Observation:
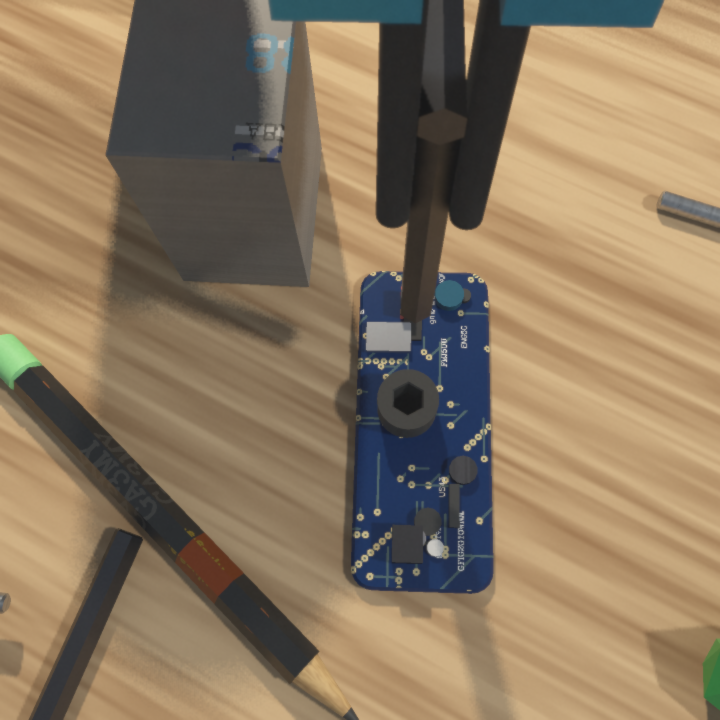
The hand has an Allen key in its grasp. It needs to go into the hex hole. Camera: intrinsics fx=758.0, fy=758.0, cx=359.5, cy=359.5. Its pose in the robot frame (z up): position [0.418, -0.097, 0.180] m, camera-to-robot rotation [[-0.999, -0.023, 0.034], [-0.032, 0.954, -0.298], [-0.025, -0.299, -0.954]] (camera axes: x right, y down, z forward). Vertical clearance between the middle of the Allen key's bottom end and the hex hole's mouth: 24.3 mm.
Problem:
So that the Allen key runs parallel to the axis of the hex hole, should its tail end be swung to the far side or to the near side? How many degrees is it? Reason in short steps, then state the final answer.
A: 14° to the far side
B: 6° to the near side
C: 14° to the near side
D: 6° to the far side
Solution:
Tip at (415, 308)
50 mm back along its center line: (436, 147)
If it were straight, that would be at (431, 177)
The difference has a component of 32.1 px to the far side
At about 6.26 px/mm, that's 32.1 / 6.26 = 5.1 mm
Its tail end leans asin(5.1 / 50) = 6° that way, so its tip points to the near side
Answer: B

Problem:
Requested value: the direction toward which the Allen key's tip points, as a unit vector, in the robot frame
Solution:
[0.01, 0.10, -0.99]

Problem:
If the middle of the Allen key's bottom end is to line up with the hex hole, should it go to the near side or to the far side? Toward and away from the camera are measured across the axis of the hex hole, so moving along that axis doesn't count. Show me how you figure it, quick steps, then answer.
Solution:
Tip at (415, 308), hex hole at (408, 398)
Gap along the axis ≈ 24.3 mm
Pushed straight in, it lands at (410, 346)
Its miss has a component of 52.3 px to the far side
Scale that way ≈ 4.17 px/mm
Offset = 52.3 / 4.17 = 12.5 mm
Answer: Near side

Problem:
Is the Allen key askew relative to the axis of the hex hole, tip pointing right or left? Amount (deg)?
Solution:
0°

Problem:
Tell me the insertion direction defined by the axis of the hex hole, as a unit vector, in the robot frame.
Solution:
[0.00, 0.00, -1.00]

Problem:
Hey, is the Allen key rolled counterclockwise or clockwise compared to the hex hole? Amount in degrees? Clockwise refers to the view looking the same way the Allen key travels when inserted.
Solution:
0°

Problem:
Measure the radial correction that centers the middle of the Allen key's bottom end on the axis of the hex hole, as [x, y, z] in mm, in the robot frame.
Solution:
[0.4, 12.6, 0.0]

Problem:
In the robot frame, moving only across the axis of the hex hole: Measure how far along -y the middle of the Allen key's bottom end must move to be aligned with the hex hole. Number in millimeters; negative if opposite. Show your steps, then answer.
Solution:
Move right ≈ 1.0 mm, along [-0.99, 0.11, 0.00]
Move to the far side ≈ -12.5 mm, along [-0.11, -0.99, 0.00]
y: 1.0 × 0.11 + -12.5 × -0.99 = 12.5 mm
Answer: -12.5

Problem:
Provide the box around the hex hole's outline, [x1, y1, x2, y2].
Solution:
[393, 383, 422, 414]

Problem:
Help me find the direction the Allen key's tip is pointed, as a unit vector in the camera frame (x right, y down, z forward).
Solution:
[0.01, 0.39, 0.92]
